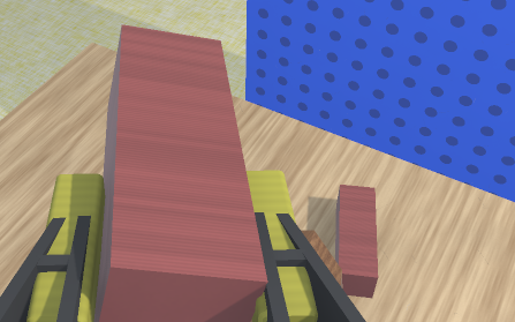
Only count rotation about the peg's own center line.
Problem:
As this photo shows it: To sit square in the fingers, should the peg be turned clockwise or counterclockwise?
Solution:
Counterclockwise
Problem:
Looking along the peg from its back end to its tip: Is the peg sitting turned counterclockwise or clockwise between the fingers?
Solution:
Clockwise
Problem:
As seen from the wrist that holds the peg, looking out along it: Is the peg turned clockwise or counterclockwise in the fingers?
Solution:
Clockwise
